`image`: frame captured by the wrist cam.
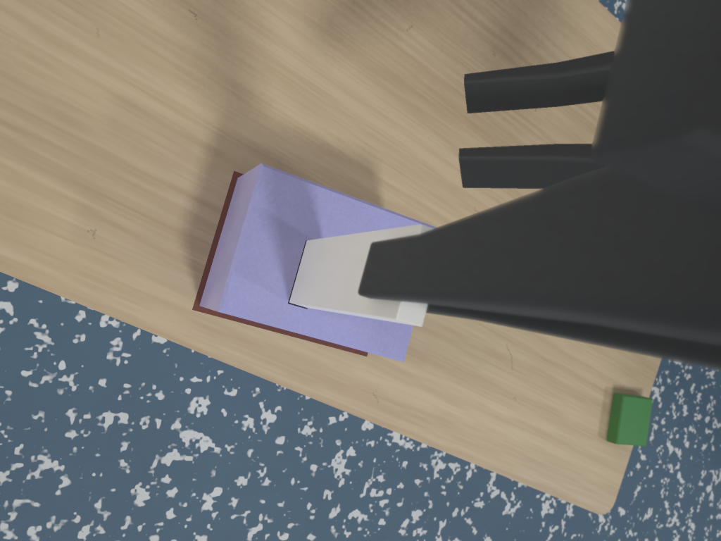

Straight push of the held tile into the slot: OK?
Yes. It's lined up and straight, so guide it straight in.

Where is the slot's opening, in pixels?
(306, 274)

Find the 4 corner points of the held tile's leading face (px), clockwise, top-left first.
(306, 240), (324, 246), (307, 307), (289, 302)

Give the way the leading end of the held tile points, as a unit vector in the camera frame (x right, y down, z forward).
[-0.38, 0.00, 0.92]

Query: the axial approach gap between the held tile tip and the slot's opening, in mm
0.2

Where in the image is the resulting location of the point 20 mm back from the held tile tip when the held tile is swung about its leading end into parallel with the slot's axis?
(328, 274)

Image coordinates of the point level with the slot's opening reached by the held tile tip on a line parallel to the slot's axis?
(306, 274)
